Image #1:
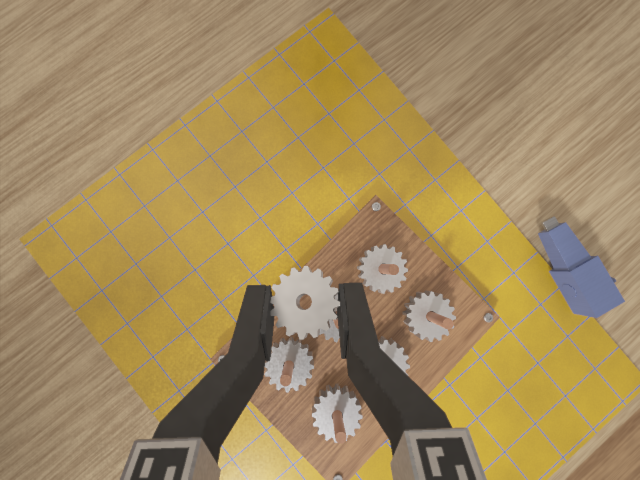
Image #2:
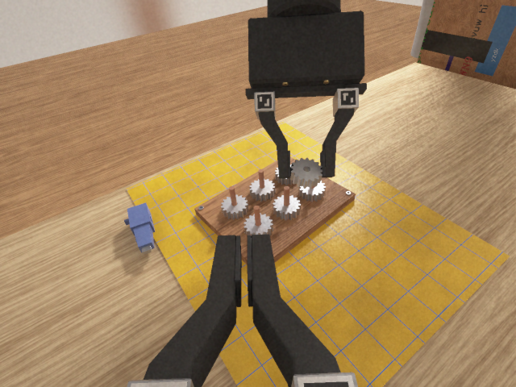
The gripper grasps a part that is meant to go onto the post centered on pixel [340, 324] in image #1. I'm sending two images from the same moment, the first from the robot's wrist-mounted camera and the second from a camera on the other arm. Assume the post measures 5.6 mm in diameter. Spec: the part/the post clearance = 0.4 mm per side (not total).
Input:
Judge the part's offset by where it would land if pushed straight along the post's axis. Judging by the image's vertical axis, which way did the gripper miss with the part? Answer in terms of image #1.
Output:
Up

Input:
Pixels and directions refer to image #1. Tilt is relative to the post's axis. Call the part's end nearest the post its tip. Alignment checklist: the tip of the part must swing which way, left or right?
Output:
left

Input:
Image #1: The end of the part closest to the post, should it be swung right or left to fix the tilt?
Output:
It should be swung left.

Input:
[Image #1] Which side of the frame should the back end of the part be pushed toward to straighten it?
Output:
Right

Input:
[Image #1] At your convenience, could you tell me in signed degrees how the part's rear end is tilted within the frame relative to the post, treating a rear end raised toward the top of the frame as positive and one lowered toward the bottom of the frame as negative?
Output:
+7.5°

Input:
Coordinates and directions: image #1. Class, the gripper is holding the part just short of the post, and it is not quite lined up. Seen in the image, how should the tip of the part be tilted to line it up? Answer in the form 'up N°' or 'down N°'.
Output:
up 7.5°

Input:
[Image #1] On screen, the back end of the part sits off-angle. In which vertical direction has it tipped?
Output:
Up

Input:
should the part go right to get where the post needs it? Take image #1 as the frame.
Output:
yes
